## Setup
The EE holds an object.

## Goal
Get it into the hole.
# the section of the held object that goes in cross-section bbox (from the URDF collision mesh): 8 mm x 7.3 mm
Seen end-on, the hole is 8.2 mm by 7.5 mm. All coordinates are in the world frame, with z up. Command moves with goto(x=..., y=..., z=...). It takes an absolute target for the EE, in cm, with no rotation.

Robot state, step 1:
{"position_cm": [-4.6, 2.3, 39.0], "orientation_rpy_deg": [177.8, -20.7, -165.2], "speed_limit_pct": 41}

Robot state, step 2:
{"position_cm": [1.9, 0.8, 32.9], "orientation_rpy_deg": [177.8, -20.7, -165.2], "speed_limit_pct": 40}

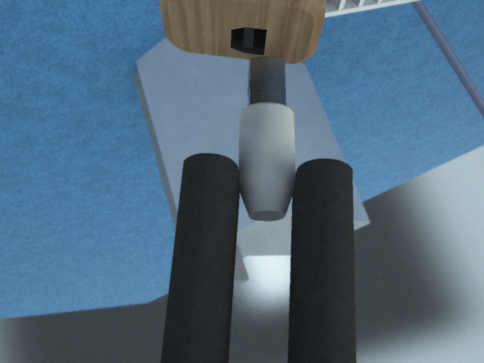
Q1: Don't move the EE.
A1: goto(x=1.9, y=0.8, z=32.9)
